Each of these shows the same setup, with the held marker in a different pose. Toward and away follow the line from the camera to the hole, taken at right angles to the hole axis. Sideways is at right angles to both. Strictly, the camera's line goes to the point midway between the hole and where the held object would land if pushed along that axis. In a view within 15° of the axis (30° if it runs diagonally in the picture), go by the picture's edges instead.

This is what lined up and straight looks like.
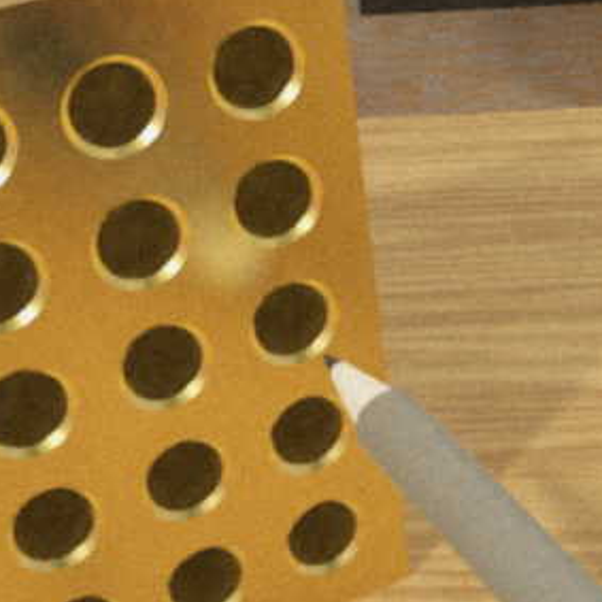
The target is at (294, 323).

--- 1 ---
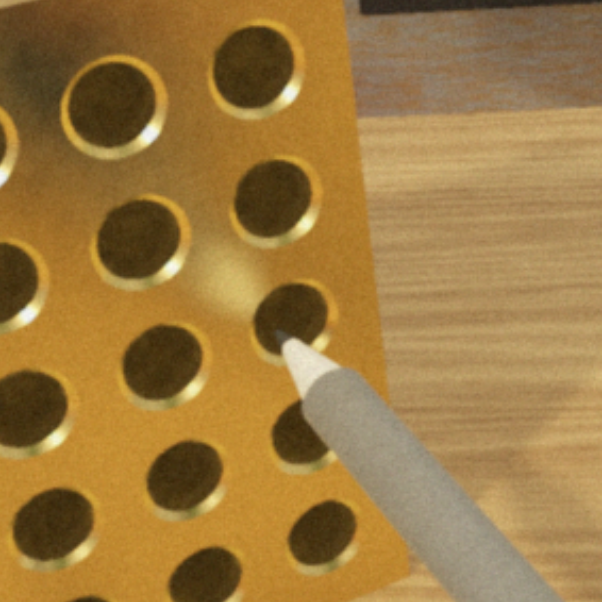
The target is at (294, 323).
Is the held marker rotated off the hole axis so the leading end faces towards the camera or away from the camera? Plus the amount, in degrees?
Towards, 2 degrees
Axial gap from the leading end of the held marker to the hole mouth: 1.5 mm

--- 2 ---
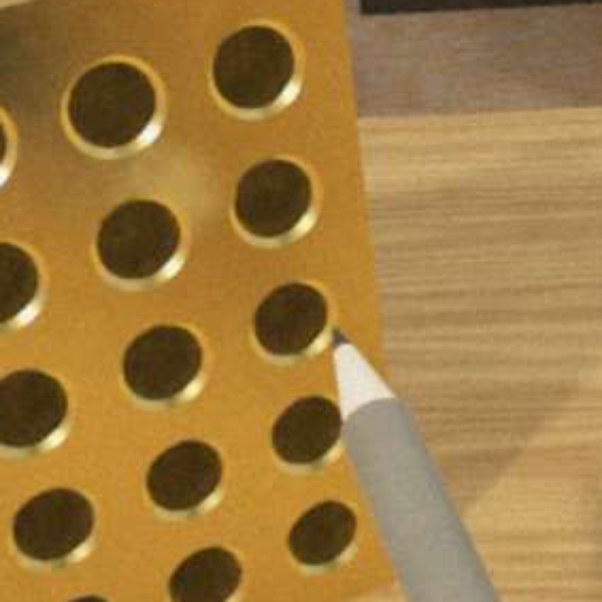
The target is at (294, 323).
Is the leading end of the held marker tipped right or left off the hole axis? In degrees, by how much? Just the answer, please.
Right, 14 degrees
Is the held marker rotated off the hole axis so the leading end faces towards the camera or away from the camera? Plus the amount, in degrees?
Towards, 4 degrees
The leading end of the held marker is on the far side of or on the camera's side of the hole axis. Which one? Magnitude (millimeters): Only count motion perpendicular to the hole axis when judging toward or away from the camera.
Camera's side, 13.5 mm
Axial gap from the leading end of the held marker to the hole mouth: 29.5 mm

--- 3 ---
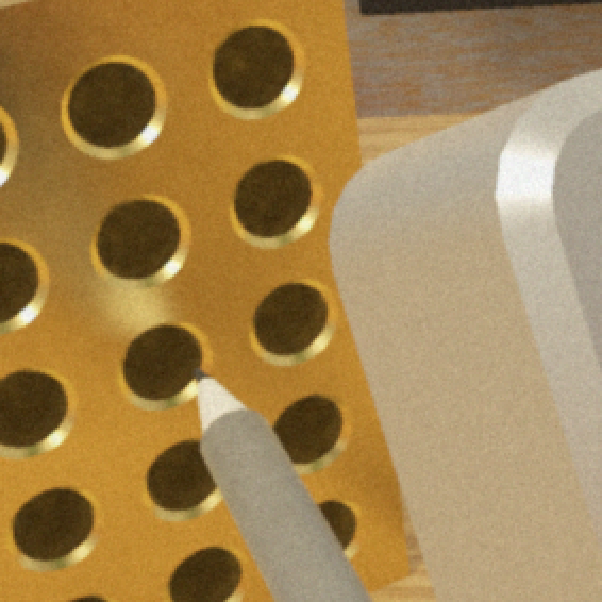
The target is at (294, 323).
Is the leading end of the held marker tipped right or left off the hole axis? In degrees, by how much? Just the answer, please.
Right, 5 degrees
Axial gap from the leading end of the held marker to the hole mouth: 4.8 mm

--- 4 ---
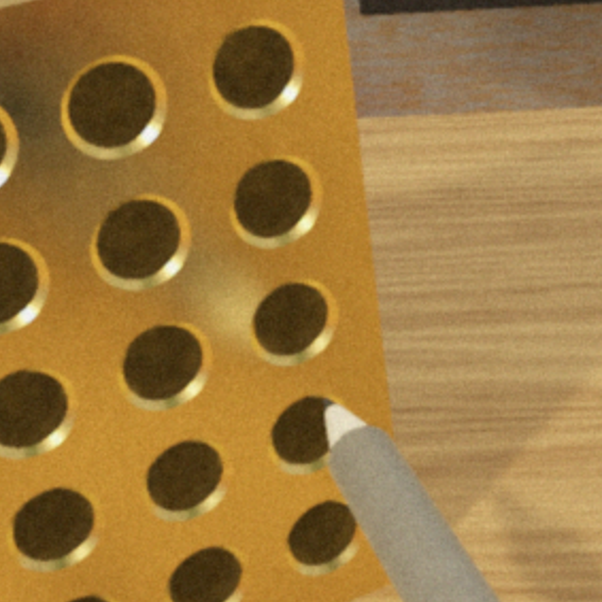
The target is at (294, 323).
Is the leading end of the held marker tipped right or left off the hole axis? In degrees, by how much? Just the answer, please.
Right, 5 degrees
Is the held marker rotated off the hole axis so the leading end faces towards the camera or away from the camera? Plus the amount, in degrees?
Away, 11 degrees
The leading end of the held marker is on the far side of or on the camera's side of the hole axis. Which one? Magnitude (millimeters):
Far side, 14.1 mm
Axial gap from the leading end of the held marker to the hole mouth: 8.9 mm
